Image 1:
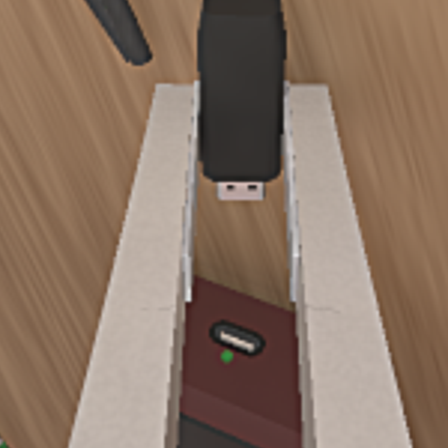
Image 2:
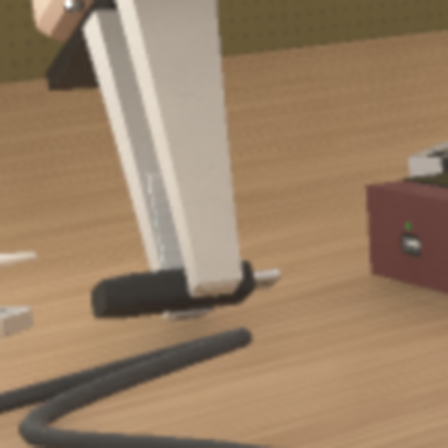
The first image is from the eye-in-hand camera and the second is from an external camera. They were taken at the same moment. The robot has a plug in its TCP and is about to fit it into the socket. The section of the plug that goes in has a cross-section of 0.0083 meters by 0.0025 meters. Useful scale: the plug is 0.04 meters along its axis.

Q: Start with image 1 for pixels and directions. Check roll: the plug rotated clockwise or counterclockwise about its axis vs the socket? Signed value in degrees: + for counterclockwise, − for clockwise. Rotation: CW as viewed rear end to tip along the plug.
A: 24
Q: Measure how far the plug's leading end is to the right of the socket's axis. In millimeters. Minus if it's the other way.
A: 1.2
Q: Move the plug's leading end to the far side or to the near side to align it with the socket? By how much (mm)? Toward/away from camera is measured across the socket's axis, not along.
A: Near side, 2.9 mm
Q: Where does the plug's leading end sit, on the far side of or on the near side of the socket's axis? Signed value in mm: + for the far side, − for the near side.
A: 2.9
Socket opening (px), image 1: [236, 338]
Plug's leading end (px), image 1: [241, 195]
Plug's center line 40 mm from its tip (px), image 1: [241, 3]
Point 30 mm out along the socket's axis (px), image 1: [234, 225]
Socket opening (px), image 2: [410, 244]
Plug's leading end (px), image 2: [275, 278]
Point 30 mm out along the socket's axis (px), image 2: [290, 262]
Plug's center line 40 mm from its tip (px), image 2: [99, 299]
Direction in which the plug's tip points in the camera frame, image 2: [0.83, -0.04, 0.55]
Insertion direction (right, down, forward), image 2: [0.82, -0.07, 0.57]
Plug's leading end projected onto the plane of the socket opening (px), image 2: [411, 257]
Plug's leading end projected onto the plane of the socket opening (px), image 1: [243, 324]
